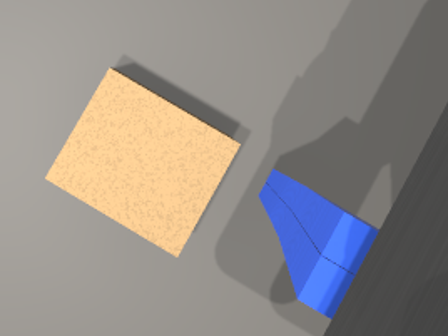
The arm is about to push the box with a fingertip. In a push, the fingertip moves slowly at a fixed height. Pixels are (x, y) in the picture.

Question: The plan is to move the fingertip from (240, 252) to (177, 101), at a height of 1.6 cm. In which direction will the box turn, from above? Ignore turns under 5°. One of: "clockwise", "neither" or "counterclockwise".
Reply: counterclockwise
